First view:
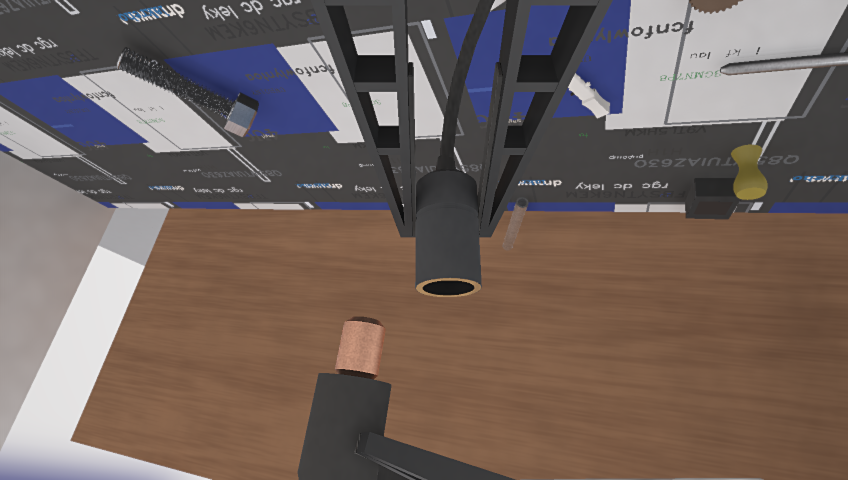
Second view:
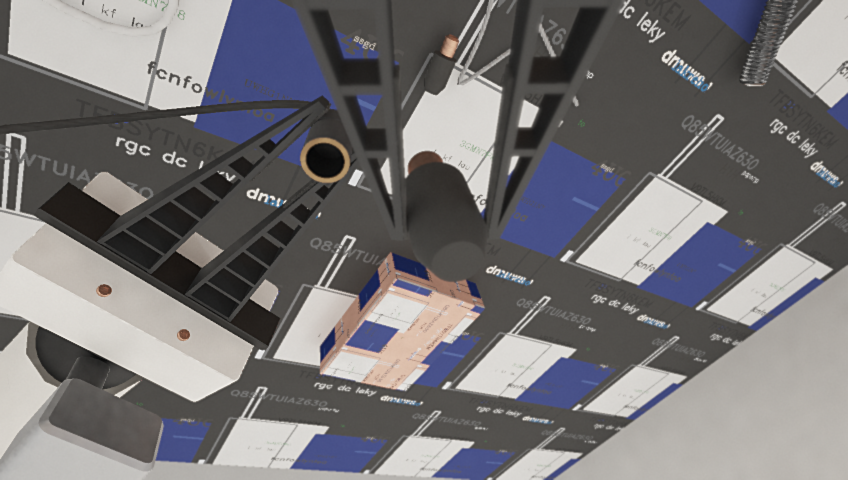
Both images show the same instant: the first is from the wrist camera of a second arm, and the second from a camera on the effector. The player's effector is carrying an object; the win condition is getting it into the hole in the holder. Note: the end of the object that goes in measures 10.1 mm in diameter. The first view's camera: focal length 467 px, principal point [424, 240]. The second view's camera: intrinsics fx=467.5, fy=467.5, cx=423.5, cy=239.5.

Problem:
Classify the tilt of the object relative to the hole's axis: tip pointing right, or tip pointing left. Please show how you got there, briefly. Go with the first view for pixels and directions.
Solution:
Tip at [366, 320]
30 mm back along its center line: [341, 454]
If it were straight, that would be at [359, 456]
The difference has a component of 18.4 px left
At about 4.6 px/mm, that's 18.4 / 4.6 = 4.0 mm
Its tail end leans asin(4.0 / 30) = 8° that way, so its tip points right
=> right

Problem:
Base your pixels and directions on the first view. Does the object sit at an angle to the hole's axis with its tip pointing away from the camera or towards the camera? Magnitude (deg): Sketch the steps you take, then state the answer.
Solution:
If it were straight, the object would be seen about 77° from end-on
It's seen about 79° from end-on
Its tail end leans 79 - 77 = 2° away from the camera, so its tip points towards the camera
=> towards, 2°

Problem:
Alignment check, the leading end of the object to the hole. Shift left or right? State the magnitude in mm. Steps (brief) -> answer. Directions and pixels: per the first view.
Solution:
Tip at [366, 320], hole at [448, 288]
Gap along the axis ≈ 2.1 mm
Pushed straight in, it lands at [366, 311]
Its miss has a component of 80.8 px left
Scale that way ≈ 4.45 px/mm
Offset = 80.8 / 4.45 = 18.2 mm
=> right, 18.2 mm

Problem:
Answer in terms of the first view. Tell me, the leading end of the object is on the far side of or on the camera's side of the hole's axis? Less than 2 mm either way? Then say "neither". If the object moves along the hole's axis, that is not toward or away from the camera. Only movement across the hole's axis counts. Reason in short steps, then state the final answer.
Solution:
The first view: tip at [366, 320], hole at [448, 288]
The second view: tip at [424, 164], hole at [325, 160]
Let g be the gap along the axis, d the offset away from the first view's camera, and s the offset to the right in the first view
s ≈ -18.2 mm
In the first view it looks 7.4 mm out along the axis: 0.96 g + 0.29 d + 0.03 s = 7.4
In the second view it looks -6.8 mm out along the axis: 0.42 g - 0.78 d - 0.46 s = -6.8
Solving: g = 2.1 mm, d = 20.6 mm
=> far side
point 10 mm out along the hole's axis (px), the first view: [449, 336]
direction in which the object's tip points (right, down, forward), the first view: [0.13, -0.92, 0.37]
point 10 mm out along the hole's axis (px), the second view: [321, 176]
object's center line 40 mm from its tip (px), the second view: [456, 258]
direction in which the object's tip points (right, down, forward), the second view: [-0.17, -0.62, 0.77]
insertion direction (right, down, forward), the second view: [-0.07, -0.55, 0.83]
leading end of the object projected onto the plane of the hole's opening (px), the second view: [424, 161]

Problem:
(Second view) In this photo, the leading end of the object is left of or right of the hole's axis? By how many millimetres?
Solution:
right, 27.3 mm
